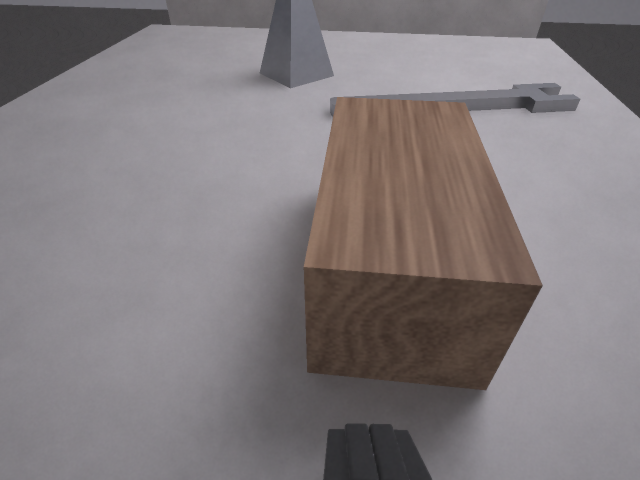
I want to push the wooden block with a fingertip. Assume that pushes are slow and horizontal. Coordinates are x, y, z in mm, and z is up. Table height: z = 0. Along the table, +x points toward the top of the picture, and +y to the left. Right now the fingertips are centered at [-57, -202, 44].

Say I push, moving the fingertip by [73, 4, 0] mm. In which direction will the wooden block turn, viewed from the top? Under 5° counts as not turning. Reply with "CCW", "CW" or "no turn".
CW
